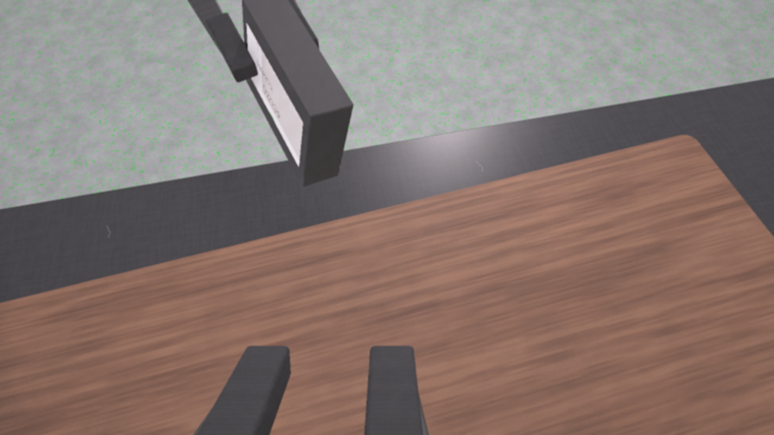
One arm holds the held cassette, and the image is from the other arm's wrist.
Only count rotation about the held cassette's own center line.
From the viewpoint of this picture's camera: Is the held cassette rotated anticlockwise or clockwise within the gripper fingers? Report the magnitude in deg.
Clockwise, 12.4°
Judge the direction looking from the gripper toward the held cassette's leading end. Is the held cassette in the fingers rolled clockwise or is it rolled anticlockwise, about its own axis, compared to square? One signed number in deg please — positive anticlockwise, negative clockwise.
12.4
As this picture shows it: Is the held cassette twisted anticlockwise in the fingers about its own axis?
No
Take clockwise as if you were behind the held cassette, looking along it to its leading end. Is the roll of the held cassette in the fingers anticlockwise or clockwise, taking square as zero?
Anticlockwise
